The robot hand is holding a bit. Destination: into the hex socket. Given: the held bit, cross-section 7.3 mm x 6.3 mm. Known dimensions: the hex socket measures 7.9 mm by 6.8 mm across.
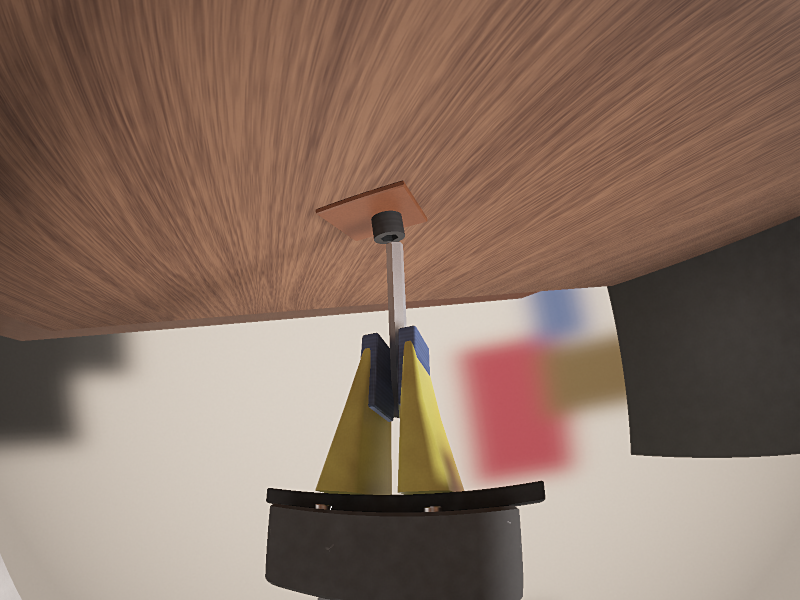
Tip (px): (394, 243)
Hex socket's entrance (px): (389, 238)
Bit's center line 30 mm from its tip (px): (397, 314)
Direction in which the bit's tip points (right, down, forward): [-0.05, -0.99, 0.14]
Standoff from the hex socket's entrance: 3 mm
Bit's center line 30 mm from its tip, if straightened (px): (405, 313)
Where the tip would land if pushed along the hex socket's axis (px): (393, 236)
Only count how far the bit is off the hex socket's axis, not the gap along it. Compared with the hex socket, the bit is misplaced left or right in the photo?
Right
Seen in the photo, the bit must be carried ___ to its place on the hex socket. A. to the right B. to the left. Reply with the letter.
B
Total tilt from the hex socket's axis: 7°
